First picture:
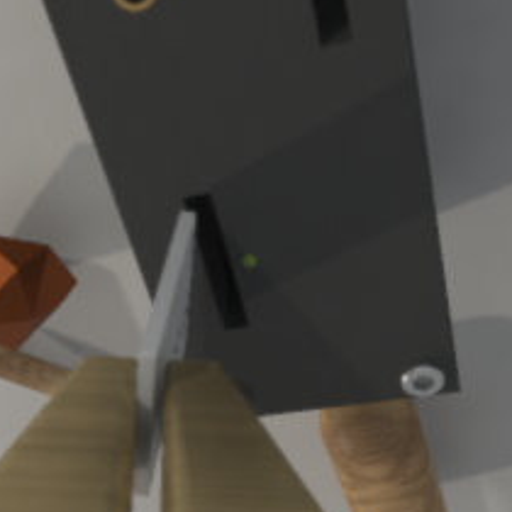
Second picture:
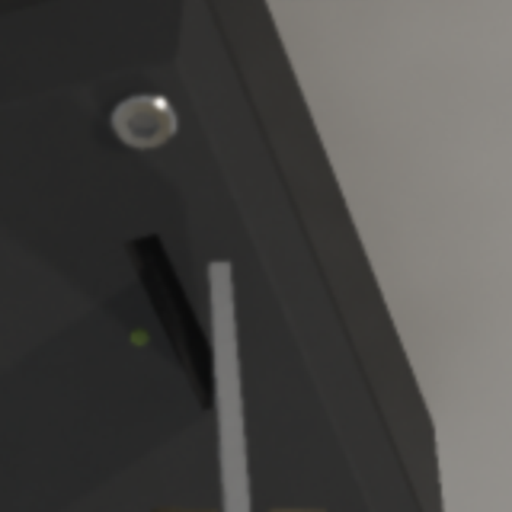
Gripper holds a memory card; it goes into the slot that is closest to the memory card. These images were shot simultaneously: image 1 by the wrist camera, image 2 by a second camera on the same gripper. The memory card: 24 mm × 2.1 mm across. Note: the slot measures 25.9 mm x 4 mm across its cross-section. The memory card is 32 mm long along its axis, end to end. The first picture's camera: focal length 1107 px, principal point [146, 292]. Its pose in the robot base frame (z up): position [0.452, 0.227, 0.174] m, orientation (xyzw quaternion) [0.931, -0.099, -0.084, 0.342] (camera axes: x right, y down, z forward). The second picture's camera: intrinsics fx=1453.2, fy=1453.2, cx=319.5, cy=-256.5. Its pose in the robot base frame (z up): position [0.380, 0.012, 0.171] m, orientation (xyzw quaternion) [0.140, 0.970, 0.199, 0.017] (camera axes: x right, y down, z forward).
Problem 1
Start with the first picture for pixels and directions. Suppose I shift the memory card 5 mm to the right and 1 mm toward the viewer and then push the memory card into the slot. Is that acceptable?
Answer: No. Swing the memory card's rear end 5.5 degrees to the right and 4.4 degrees away from the viewer, pivoting on its leading end. Twist it 17.4 degrees anticlockwise, as seen from its rear end. Then make that move, and slide it straight in.
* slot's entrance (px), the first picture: [217, 265]
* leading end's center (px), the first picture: [183, 280]
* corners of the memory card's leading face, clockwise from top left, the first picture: [181, 210], [196, 212], [185, 345], [172, 343]
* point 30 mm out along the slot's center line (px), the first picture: [208, 414]
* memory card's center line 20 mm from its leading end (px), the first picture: [160, 367]
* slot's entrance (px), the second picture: [180, 324]
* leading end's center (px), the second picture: [222, 340]
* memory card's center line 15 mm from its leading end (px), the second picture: [232, 463]
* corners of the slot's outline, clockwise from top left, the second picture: [122, 242], [157, 233], [236, 402], [202, 410]
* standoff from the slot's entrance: 3 mm
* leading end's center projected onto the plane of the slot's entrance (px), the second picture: [224, 318]
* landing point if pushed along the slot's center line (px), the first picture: [184, 266]
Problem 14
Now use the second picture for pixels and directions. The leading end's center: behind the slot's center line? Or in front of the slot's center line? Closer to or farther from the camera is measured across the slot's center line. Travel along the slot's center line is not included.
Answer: in front
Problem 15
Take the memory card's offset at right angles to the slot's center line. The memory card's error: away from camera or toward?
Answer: Toward the camera.
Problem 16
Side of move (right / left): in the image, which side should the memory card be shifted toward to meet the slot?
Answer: Left
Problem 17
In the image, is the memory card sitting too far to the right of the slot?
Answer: Yes
